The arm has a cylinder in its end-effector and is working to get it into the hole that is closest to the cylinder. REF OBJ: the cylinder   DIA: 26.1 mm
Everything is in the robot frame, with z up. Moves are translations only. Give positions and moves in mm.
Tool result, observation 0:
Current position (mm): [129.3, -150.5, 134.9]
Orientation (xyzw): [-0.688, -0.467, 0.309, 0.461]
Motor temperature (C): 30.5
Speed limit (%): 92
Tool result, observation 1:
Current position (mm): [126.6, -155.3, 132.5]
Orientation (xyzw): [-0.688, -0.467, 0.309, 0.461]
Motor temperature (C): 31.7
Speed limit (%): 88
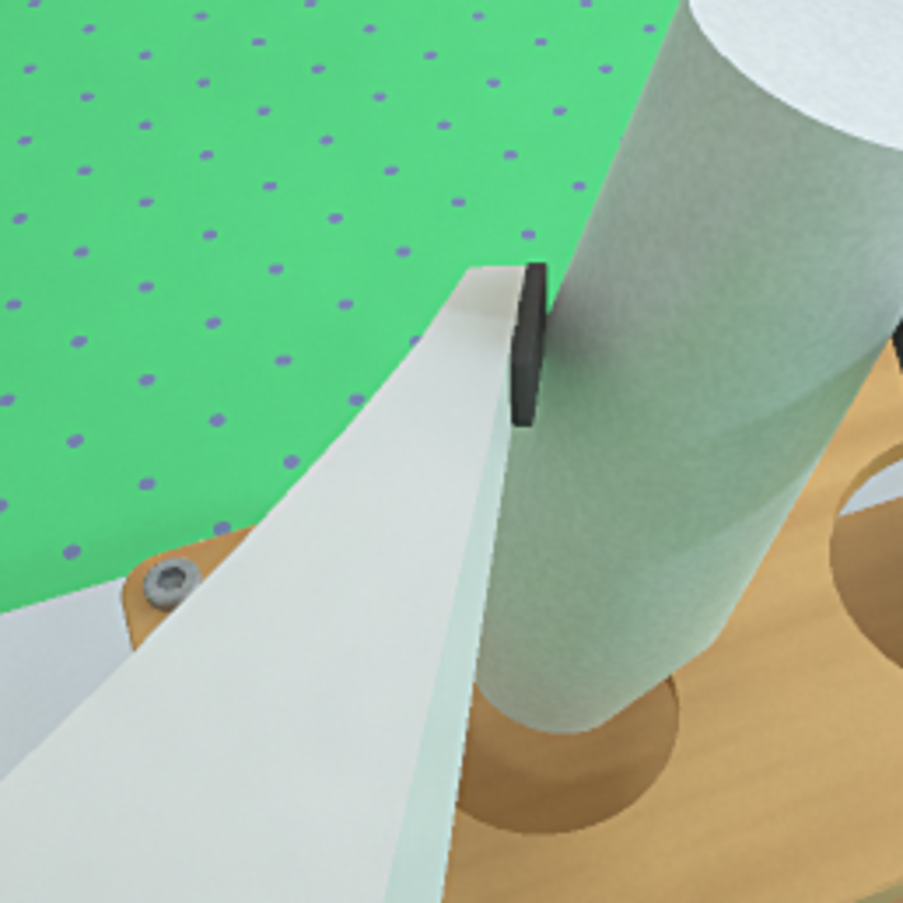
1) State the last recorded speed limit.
88%
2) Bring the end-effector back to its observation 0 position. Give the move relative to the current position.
[2.7, 4.8, 2.4]
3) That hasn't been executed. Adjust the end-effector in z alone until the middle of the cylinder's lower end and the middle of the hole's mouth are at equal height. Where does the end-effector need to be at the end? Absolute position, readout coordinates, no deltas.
[126.6, -155.3, 126.5]
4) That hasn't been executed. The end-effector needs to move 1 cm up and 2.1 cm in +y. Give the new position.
[126.6, -134.3, 142.5]
